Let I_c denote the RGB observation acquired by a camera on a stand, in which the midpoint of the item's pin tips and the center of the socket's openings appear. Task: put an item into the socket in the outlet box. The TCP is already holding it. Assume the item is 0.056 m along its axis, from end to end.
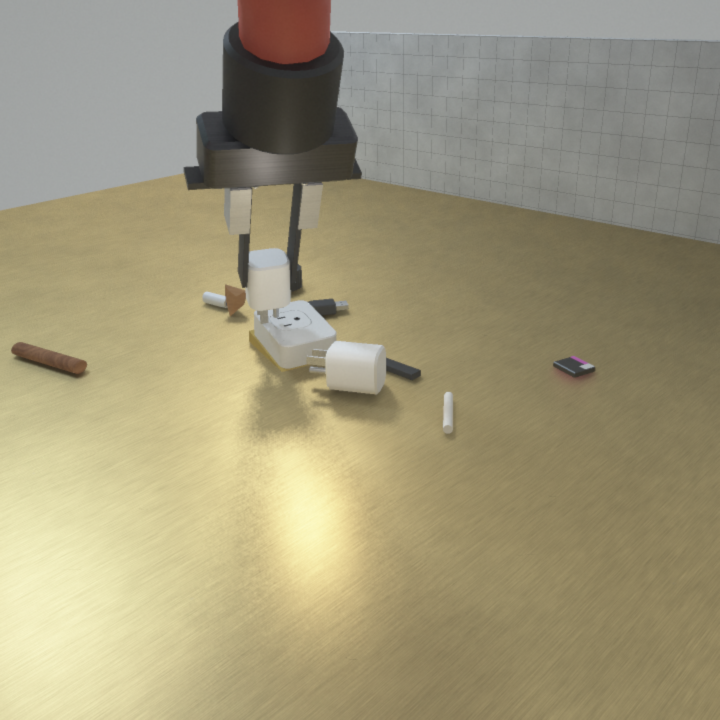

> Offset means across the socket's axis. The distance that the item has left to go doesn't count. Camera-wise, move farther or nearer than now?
Farther

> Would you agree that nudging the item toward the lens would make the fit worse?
Yes

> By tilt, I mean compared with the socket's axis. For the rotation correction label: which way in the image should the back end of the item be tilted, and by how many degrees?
Right, 1.6°

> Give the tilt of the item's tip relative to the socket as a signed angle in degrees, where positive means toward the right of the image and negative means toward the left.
+1.6°

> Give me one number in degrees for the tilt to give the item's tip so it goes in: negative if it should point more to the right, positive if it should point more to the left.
+1.6°

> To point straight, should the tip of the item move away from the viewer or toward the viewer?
toward

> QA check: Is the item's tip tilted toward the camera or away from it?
The tip is tilted 4.6° away from the camera.

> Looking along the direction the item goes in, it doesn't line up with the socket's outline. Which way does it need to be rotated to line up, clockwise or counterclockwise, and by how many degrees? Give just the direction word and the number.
counterclockwise 10.5

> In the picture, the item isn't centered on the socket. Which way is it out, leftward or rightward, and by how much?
Leftward, 17.2 mm

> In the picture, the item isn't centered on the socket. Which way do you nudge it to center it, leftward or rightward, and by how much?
Rightward, 17.2 mm

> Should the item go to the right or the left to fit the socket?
It should go to the right.
